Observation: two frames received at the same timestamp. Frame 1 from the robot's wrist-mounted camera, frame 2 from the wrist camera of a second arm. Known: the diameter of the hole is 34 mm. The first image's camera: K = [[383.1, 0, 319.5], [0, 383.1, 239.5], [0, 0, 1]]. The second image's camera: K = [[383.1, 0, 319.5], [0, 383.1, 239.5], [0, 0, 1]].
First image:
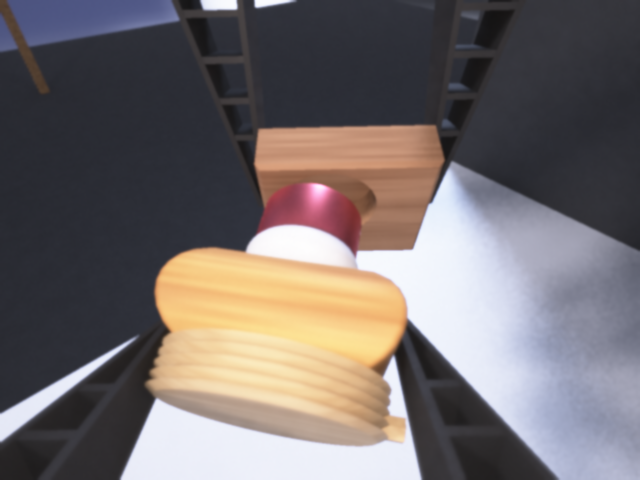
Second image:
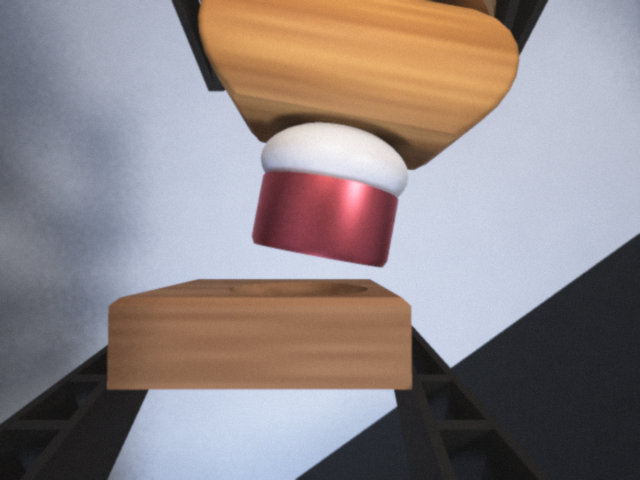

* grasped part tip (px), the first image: [314, 214]
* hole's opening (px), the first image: [328, 207]
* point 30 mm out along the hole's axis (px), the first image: [330, 283]
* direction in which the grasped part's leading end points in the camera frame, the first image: [0.18, -0.82, 0.54]
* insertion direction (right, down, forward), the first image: [-0.01, -0.84, 0.55]
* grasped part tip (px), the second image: [318, 255]
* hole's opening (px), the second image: [299, 288]
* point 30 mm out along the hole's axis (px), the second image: [299, 168]
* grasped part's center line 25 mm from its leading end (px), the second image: [337, 149]
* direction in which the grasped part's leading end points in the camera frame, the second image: [-0.18, 0.98, -0.02]
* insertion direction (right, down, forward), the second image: [0.00, 1.00, -0.03]
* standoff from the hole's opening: 8.2 mm
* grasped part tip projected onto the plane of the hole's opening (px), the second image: [318, 290]
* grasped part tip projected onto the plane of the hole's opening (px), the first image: [314, 195]

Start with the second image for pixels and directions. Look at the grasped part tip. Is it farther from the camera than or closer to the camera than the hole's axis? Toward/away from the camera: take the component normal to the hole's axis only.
closer

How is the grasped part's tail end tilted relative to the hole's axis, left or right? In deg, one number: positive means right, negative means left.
11

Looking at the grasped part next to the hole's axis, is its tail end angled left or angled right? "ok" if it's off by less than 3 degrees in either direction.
right
